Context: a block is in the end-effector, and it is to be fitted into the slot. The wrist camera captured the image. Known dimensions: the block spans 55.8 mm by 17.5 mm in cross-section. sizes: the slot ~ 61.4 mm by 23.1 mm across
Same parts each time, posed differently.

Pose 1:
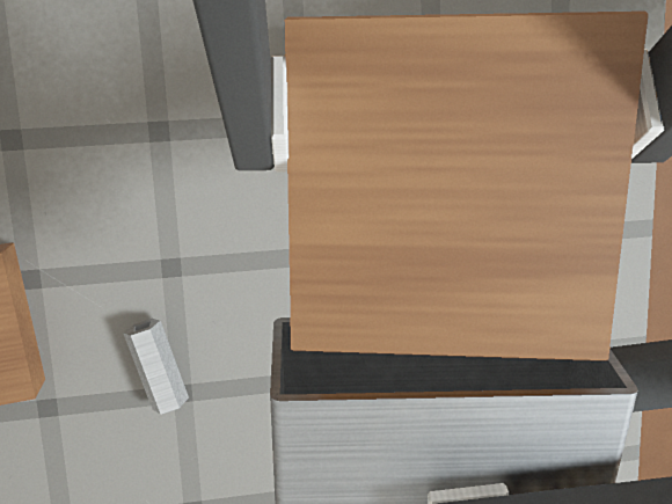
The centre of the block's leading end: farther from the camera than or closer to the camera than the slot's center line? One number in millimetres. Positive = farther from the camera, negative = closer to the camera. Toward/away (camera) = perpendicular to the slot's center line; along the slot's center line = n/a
1
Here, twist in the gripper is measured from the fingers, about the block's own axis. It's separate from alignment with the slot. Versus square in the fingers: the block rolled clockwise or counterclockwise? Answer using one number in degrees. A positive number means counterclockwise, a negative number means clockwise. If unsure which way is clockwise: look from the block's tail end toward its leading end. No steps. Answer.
-6

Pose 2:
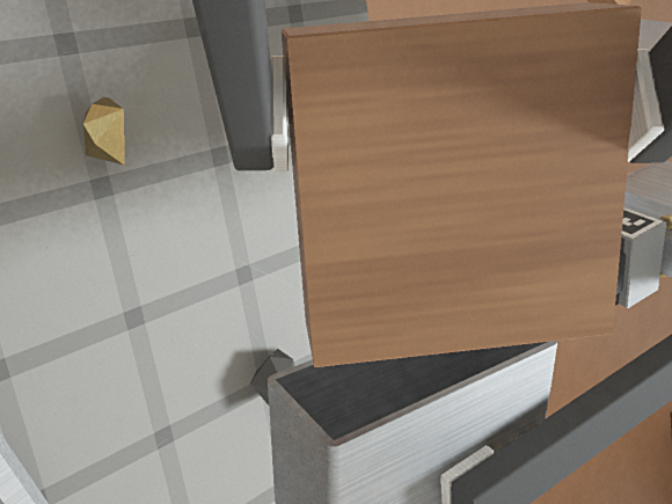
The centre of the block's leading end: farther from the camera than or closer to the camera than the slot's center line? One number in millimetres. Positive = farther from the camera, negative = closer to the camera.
-15
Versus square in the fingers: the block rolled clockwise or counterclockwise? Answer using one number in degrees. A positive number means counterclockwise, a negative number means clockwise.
4

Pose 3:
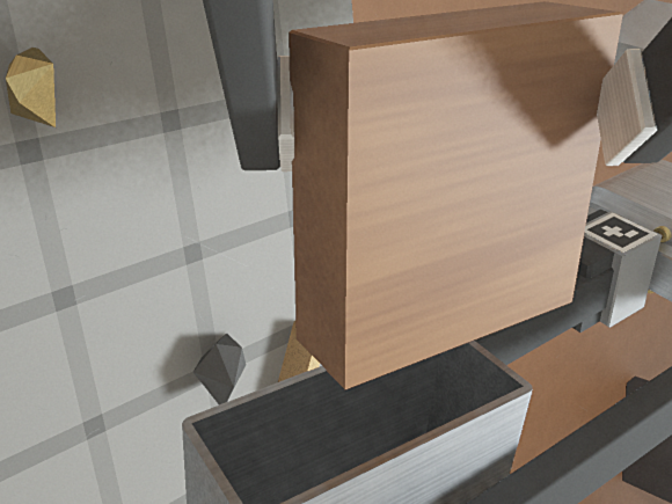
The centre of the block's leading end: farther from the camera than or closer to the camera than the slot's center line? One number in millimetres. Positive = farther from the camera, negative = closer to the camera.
16
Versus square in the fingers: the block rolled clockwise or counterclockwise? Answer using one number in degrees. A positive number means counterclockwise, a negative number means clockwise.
29
